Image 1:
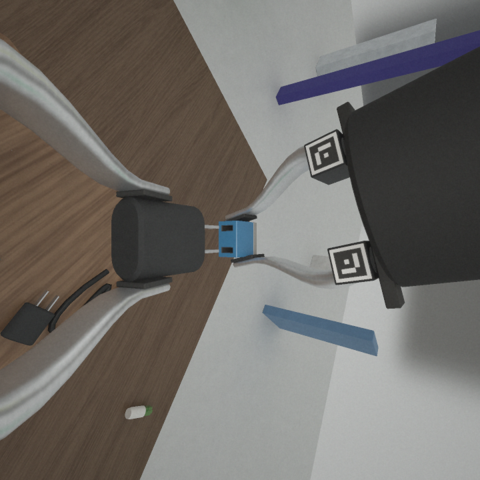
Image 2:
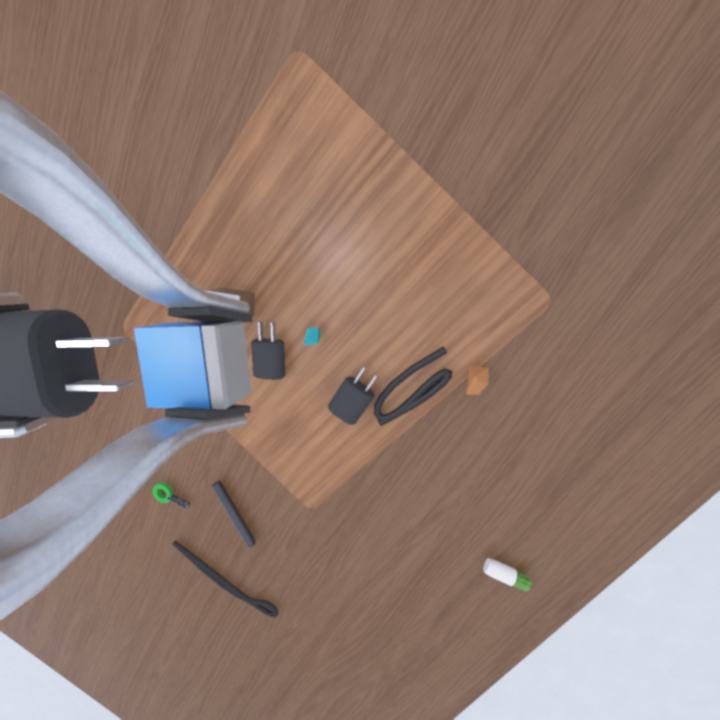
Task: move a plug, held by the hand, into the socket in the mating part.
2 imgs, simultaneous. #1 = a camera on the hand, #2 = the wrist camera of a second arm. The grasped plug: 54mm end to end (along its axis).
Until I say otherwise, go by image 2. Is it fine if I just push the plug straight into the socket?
Yes. It's lined up and straight, so push it straight in.
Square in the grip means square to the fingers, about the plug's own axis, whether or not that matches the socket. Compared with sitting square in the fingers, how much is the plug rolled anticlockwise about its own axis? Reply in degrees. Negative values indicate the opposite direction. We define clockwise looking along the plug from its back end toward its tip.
0
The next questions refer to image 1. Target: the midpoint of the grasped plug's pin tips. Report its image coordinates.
[214, 239]
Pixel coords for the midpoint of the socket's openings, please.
[227, 239]
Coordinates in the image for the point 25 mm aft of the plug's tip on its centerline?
[180, 239]
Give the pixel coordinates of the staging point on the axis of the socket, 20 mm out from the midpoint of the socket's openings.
[204, 239]
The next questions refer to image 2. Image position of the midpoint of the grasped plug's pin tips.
[122, 363]
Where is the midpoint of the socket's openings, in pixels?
[157, 363]
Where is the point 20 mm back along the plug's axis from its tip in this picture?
[65, 364]
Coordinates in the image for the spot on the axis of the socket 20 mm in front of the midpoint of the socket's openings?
[97, 363]
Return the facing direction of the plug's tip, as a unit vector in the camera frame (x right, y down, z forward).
[0.97, -0.01, -0.23]
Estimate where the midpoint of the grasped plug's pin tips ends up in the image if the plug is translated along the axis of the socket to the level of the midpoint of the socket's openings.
[157, 363]
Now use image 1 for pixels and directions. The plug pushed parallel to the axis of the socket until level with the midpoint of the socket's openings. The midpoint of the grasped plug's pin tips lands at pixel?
[227, 239]
